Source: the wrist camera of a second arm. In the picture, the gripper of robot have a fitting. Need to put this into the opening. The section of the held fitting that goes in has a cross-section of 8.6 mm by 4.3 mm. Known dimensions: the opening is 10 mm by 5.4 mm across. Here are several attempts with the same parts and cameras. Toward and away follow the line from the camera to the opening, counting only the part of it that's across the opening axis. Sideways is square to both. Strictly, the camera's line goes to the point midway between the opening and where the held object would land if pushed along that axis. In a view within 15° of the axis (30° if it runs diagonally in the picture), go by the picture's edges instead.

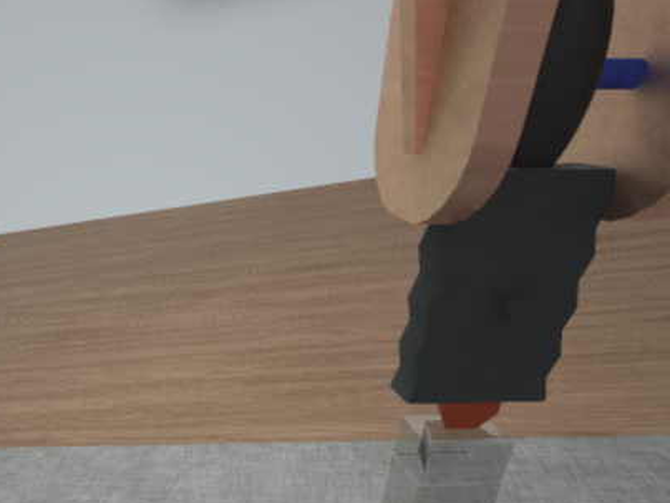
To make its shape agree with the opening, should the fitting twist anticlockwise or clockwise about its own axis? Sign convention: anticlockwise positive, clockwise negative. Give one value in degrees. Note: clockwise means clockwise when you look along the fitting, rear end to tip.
0.0
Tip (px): x=456, y=424

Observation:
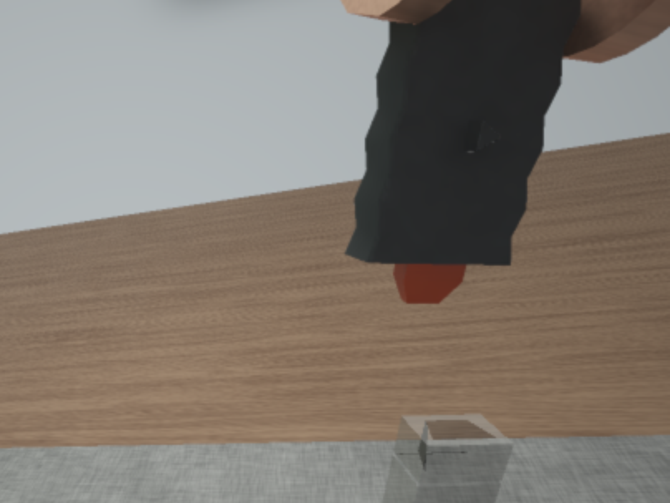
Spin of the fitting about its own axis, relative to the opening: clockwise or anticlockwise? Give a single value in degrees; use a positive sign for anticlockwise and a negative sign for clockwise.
7.5
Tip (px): x=417, y=301

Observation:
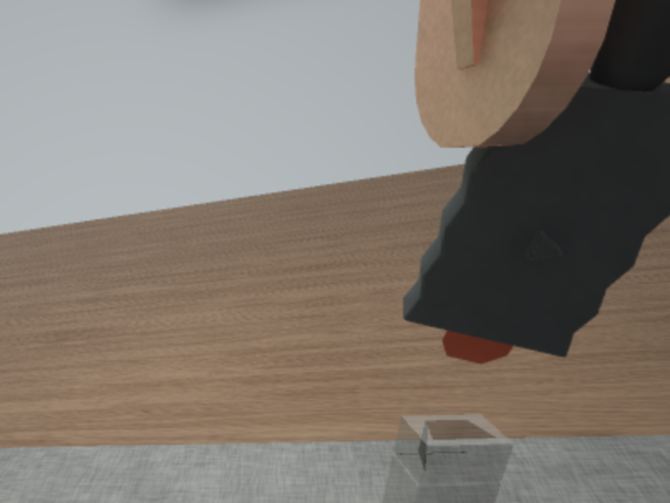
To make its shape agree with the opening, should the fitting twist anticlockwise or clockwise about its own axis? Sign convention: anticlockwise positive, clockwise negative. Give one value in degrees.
21.6
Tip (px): x=463, y=355

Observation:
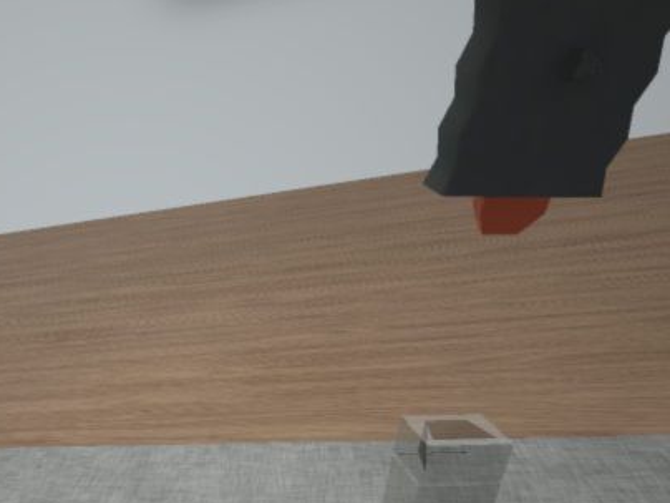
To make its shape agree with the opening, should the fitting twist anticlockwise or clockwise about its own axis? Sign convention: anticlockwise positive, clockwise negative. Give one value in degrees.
1.2
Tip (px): x=494, y=231
